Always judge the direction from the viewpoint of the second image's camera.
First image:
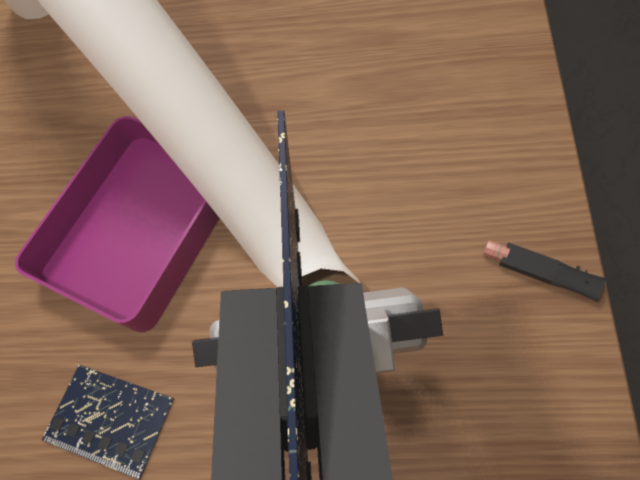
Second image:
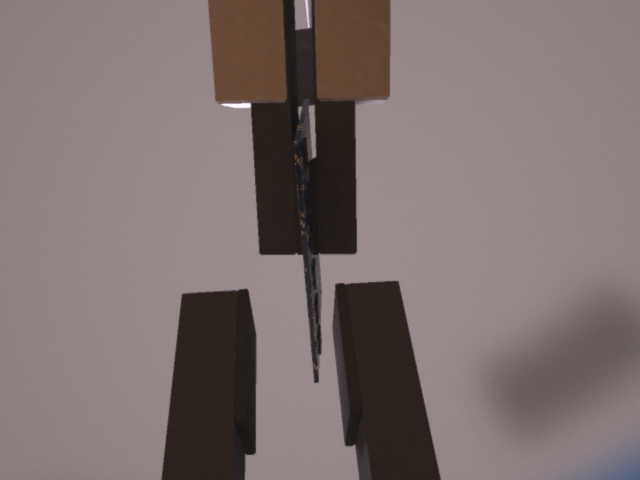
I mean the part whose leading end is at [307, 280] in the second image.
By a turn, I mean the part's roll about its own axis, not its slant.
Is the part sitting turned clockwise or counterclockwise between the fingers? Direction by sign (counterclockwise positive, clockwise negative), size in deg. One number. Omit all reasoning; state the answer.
+1
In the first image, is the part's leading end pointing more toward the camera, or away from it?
Away
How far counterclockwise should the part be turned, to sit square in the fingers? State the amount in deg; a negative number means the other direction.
-1
